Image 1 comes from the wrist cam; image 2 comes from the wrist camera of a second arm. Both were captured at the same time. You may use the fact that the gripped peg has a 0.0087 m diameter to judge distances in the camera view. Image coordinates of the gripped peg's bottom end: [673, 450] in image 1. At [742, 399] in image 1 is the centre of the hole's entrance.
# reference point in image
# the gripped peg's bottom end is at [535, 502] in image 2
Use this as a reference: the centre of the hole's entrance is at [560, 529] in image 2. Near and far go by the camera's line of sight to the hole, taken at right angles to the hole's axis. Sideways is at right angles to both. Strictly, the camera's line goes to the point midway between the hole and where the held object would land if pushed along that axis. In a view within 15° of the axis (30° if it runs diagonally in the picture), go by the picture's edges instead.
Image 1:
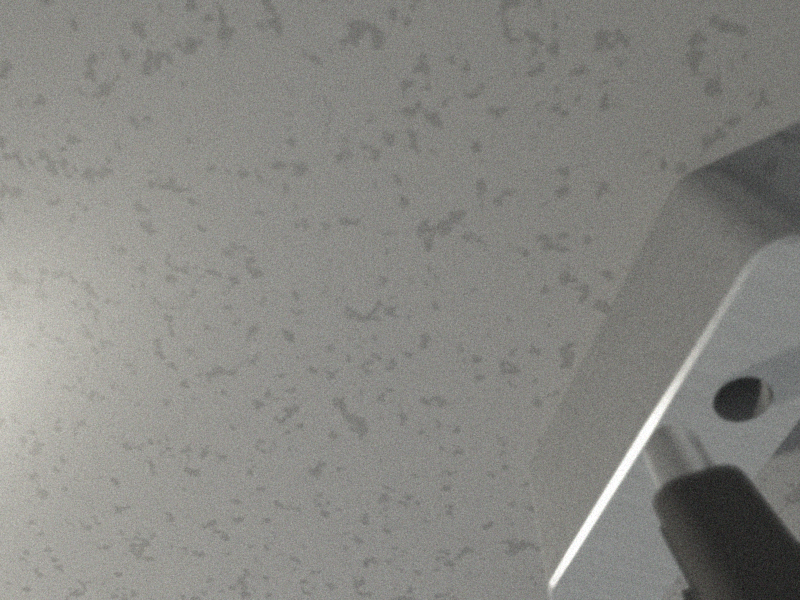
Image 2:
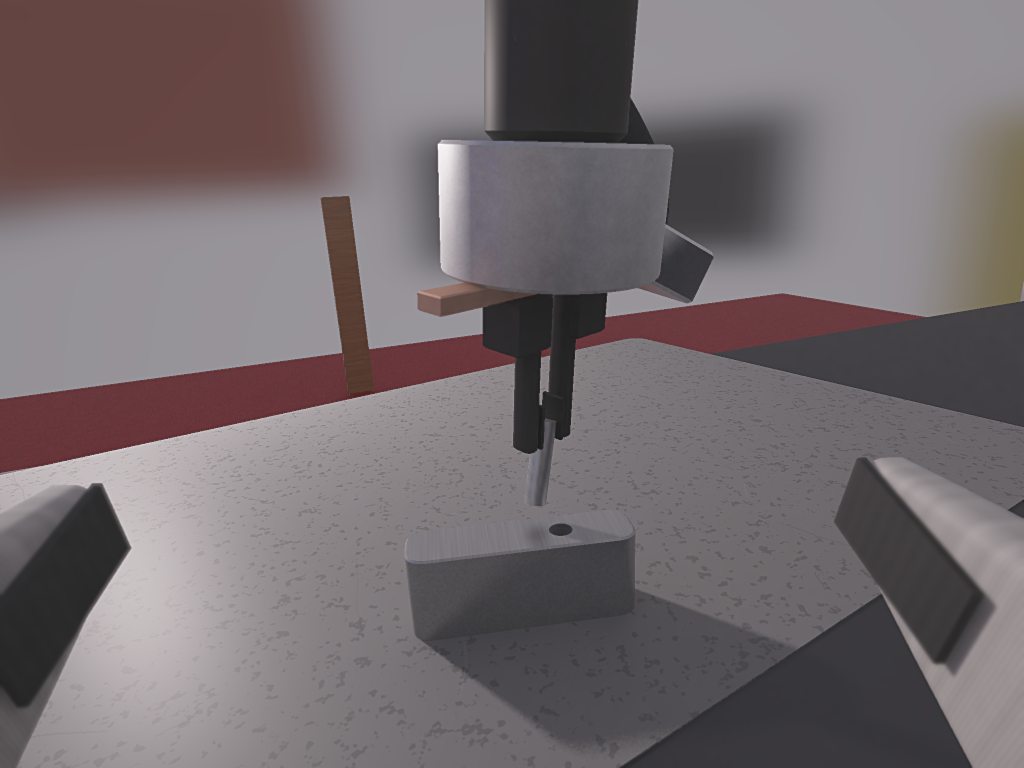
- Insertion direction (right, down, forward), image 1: [0.07, -0.47, 0.88]
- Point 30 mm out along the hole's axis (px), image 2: [558, 456]
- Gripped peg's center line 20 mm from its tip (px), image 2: [541, 452]
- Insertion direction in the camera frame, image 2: [0.06, 0.95, 0.30]
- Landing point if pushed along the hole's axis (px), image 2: [535, 518]
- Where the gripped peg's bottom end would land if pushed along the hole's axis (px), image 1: [659, 420]
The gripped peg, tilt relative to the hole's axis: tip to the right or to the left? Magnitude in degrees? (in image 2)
9° left
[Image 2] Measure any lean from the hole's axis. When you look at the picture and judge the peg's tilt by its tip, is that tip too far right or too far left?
The tip is too far left.
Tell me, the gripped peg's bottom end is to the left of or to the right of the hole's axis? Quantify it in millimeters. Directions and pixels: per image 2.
9 mm left
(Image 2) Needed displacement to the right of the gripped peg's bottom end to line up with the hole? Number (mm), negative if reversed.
9
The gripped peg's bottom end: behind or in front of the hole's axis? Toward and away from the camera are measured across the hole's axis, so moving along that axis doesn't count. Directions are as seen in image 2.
Behind
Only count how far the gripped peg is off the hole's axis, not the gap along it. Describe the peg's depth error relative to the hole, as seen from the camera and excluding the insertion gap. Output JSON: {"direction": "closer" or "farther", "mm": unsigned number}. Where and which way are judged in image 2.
{"direction": "farther", "mm": 9}
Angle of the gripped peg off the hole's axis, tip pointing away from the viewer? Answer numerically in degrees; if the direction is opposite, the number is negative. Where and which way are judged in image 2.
-12
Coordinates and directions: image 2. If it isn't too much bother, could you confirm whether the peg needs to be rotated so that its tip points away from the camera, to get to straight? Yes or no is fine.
Yes
